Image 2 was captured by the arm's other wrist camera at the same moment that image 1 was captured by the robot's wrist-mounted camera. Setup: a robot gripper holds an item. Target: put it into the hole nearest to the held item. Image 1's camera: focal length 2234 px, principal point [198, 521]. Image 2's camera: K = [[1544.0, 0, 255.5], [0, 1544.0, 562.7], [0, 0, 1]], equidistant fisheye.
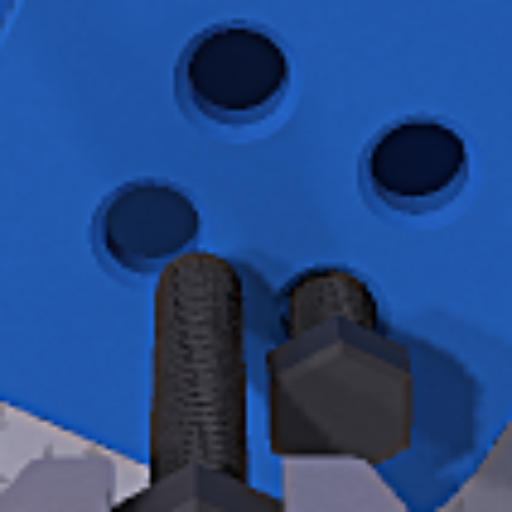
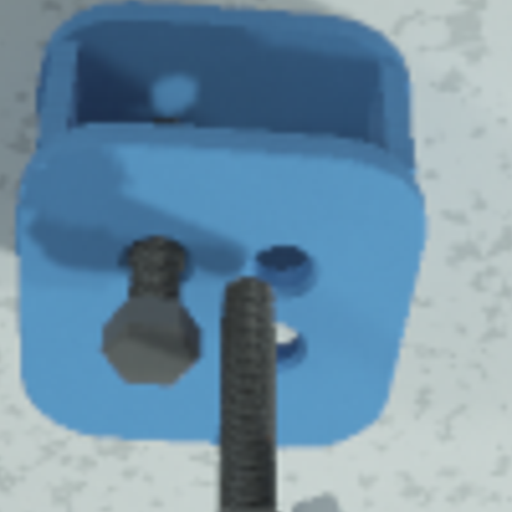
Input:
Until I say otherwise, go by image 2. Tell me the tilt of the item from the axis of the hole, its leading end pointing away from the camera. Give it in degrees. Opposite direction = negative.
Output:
0
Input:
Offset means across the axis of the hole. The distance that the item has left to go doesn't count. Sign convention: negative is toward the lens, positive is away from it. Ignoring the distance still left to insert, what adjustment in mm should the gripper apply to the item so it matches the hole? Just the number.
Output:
0.7
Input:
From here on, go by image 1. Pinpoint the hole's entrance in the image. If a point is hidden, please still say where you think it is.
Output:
[151, 236]
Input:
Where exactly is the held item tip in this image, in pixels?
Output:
[198, 288]
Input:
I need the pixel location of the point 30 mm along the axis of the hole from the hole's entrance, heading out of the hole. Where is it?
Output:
[143, 445]
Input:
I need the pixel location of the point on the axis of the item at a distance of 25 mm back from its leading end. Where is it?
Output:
[198, 468]
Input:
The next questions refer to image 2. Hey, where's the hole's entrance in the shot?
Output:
[282, 272]
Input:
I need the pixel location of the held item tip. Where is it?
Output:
[248, 293]
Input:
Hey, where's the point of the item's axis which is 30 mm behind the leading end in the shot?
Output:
[247, 508]
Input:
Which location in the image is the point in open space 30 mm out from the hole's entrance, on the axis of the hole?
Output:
[284, 479]
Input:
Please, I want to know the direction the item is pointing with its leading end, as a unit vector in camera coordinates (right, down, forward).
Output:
[0.00, -0.81, 0.58]
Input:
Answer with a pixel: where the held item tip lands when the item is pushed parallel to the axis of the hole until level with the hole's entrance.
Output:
[248, 267]
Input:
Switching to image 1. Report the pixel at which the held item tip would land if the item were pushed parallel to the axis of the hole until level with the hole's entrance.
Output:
[198, 263]
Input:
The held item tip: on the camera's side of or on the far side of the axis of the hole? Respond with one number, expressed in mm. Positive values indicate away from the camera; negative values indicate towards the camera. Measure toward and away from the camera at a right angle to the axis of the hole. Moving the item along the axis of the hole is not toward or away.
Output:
2.0
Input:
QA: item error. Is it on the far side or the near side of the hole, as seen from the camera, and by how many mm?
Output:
Far side, 2.0 mm
